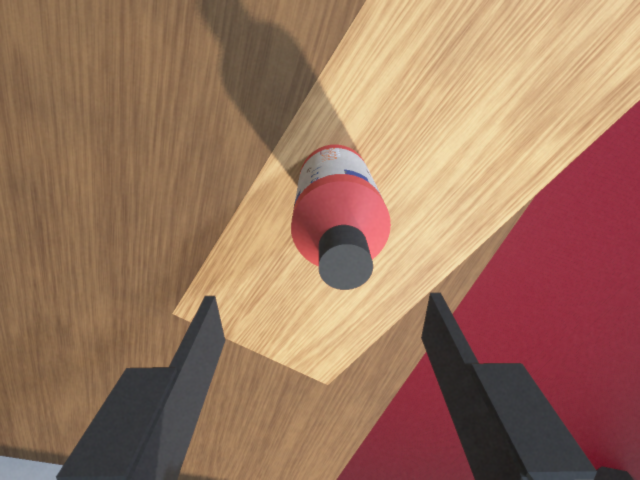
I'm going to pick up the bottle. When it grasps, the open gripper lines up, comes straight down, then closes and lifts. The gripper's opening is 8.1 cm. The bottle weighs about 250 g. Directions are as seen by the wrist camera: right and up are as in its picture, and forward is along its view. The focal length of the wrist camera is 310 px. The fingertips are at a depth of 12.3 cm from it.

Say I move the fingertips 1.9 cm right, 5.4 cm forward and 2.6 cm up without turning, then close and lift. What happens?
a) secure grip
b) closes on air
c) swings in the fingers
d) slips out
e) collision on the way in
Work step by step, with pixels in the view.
Open fingertips: [284, 248] and [426, 246]
Their height above the table: 12.3 cm
Way in: clear.
The fingers overlap it by 2.2 cm from their tips.
Width at the pads: 2.8 cm
Once gripped, the pads press on it head-on.
Weight: about 250 g
Center of mass: [337, 204], 0.1 cm horizontally from the middle of where it's gripped
The pads can hold that.
Answer: a
